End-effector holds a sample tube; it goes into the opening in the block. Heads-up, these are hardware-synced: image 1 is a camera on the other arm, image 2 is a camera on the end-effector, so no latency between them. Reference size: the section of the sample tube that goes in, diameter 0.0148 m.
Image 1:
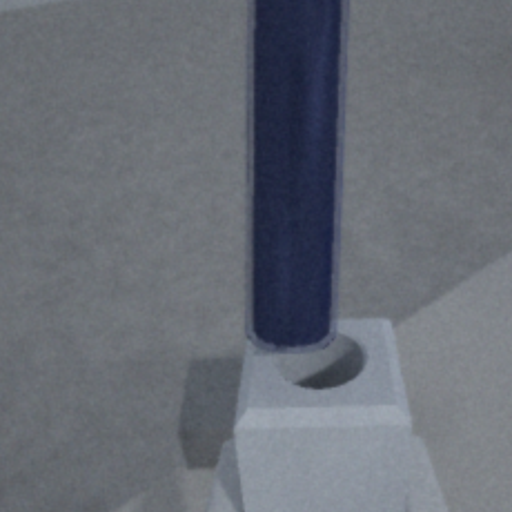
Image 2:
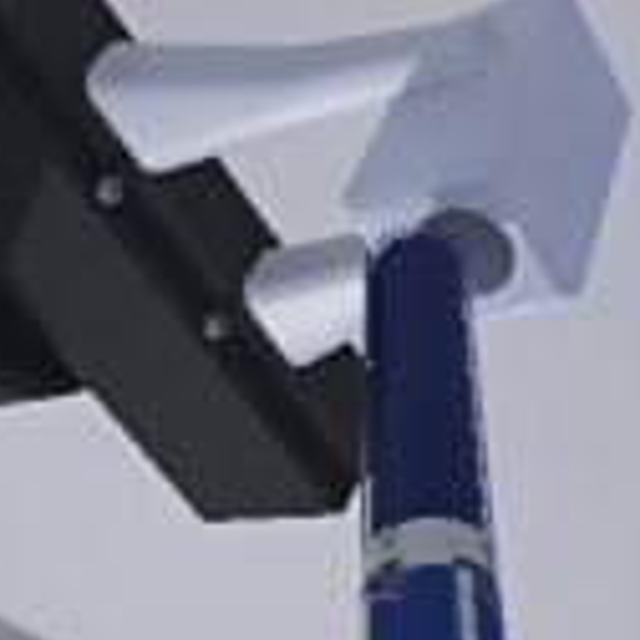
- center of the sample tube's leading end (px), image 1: (291, 337)
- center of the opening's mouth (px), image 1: (319, 355)
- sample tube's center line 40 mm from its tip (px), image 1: (296, 82)
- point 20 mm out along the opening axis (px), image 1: (316, 254)
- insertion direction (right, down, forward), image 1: [0.03, 0.87, 0.48]
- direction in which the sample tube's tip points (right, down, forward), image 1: [-0.03, 0.98, 0.21]
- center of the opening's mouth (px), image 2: (463, 254)
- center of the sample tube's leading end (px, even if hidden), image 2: (416, 265)
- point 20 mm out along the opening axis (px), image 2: (427, 347)
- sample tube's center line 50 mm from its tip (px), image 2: (427, 521)
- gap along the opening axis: 6.5 mm
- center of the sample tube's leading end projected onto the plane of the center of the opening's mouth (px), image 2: (428, 236)
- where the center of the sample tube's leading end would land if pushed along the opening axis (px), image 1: (292, 368)

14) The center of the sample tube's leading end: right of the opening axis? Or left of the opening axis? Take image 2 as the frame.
left

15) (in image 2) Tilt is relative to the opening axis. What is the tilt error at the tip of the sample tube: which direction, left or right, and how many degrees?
Left, 14°

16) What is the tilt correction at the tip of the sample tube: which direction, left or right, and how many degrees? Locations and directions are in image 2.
Right, 14°

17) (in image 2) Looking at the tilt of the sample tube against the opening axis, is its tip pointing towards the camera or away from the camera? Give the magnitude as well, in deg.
away, 10 degrees

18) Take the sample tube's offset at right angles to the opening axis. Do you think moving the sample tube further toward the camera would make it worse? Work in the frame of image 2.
Yes
